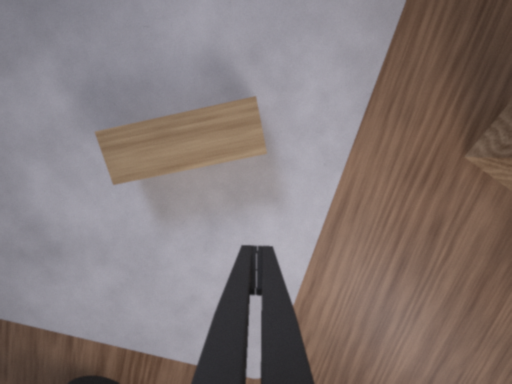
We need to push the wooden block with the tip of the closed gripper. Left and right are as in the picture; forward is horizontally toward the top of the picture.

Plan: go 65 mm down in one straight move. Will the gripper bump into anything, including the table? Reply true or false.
false
